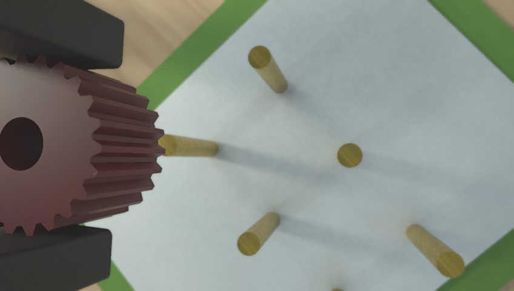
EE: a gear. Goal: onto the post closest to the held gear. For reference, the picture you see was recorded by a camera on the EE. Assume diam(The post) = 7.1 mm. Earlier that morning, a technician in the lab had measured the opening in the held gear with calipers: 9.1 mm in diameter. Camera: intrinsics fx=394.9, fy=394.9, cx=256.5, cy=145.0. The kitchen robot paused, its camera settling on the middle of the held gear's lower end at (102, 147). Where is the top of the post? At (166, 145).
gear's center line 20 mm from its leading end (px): (32, 144)
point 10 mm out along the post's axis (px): (151, 144)
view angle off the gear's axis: 35°
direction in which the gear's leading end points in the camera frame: [0.23, 0.03, 0.97]
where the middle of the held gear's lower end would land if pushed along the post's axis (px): (167, 150)
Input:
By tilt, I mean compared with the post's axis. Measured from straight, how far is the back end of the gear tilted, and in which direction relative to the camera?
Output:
2°, away from the camera
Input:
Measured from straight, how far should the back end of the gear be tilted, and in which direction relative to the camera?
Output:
2°, toward the camera
